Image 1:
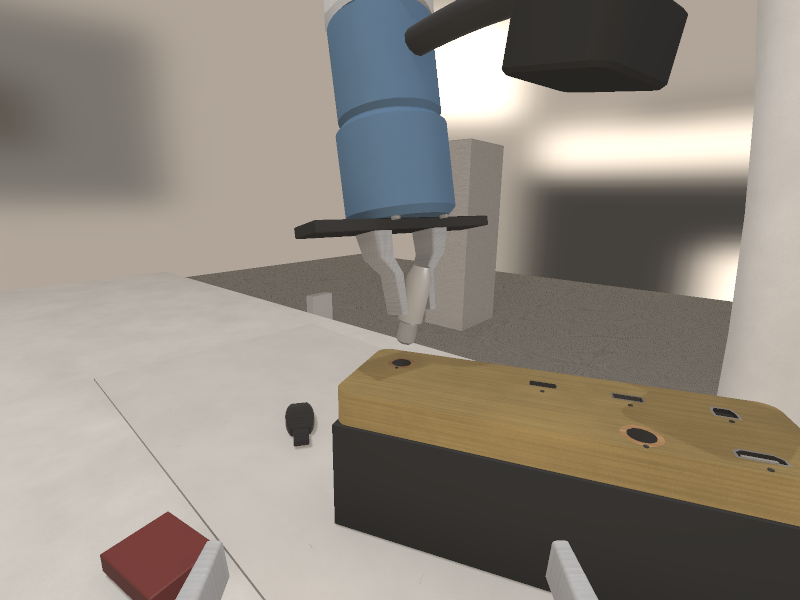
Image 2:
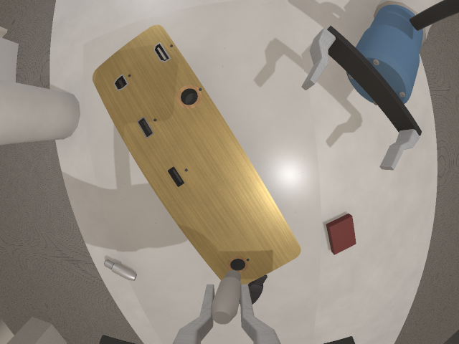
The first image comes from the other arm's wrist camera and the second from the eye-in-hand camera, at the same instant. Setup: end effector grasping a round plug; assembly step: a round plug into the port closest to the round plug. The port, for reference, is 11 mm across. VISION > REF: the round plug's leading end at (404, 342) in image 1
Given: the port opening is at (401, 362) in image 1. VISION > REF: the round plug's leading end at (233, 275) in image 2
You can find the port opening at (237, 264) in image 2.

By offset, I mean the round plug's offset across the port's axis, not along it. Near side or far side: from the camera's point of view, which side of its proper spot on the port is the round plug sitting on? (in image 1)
Far side
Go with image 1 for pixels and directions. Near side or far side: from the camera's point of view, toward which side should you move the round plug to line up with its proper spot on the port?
Near side
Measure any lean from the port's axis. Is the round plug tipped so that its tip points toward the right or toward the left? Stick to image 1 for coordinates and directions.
Its tip points toward the left.
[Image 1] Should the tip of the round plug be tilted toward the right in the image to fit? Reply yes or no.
yes
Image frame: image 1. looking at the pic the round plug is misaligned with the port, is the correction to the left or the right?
to the left
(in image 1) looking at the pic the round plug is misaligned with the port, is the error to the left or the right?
to the right
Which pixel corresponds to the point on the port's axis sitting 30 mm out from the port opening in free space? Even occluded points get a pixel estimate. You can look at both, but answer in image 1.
(402, 312)
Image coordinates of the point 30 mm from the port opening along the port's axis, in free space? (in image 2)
(239, 291)
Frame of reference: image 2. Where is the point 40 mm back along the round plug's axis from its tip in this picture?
(223, 311)
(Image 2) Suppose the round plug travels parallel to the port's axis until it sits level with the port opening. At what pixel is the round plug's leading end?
(233, 266)
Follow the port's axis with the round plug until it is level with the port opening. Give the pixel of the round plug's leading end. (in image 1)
(404, 360)
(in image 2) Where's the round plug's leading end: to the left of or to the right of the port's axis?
left
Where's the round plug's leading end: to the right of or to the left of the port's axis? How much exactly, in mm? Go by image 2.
left, 3.4 mm
